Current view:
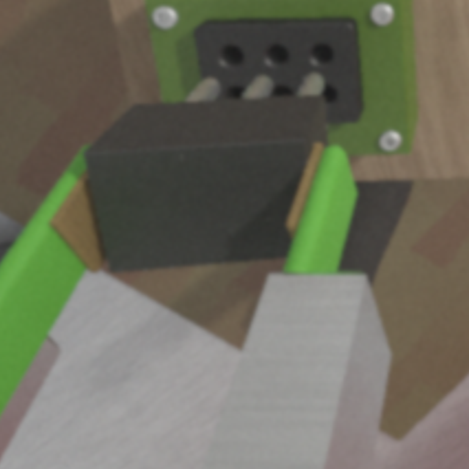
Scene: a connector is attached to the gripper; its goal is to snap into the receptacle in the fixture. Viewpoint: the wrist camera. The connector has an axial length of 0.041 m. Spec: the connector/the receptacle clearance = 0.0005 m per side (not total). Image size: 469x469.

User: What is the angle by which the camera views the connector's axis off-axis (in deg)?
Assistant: 29

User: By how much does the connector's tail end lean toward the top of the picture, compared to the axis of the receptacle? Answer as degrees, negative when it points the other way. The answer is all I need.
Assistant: 0

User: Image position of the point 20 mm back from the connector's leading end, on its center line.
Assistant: [241, 148]

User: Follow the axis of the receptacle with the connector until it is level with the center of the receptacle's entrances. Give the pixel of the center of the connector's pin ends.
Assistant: [289, 76]

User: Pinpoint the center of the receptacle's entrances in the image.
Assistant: [279, 76]

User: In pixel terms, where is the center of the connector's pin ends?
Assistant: [265, 107]

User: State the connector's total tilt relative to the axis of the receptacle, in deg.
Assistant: 4
